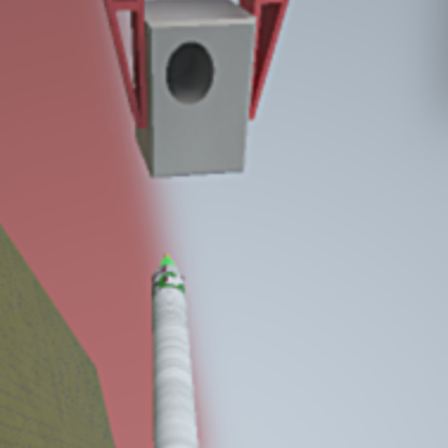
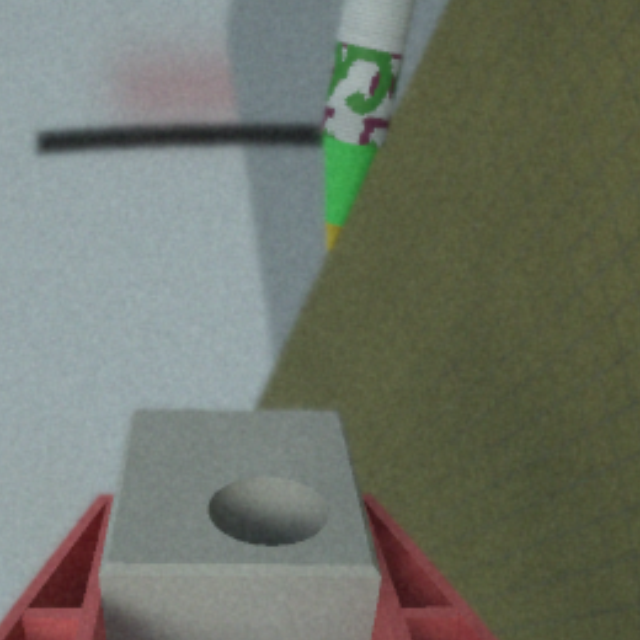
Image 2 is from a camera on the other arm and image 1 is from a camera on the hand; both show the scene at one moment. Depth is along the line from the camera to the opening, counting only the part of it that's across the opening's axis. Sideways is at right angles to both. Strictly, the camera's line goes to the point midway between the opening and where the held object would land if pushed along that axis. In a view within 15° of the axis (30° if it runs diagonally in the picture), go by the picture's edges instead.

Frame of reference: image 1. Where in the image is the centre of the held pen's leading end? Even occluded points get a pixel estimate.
(166, 255)
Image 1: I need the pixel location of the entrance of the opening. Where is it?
(189, 74)
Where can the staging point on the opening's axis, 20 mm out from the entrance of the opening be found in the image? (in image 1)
(206, 95)
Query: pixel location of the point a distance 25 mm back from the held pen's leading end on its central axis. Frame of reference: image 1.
(168, 298)
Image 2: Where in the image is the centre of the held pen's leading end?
(329, 250)
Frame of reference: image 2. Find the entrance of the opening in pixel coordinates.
(268, 509)
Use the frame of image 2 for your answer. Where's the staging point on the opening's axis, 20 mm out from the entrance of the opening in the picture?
(276, 329)
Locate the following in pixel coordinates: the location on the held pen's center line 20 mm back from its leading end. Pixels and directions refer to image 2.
(359, 105)
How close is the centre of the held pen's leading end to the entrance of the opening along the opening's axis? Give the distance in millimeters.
17 mm
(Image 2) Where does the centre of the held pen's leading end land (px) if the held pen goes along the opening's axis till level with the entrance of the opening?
(321, 362)
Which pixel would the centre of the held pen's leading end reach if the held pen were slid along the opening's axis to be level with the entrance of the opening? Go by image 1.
(157, 230)
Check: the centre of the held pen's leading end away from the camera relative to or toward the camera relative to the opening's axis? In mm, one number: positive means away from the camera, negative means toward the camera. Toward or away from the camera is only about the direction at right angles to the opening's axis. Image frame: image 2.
+37
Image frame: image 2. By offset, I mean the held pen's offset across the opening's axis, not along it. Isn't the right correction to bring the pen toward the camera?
Yes
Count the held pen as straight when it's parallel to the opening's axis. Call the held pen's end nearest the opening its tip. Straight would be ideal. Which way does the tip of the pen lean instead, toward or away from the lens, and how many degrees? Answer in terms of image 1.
Away from the lens, 4°
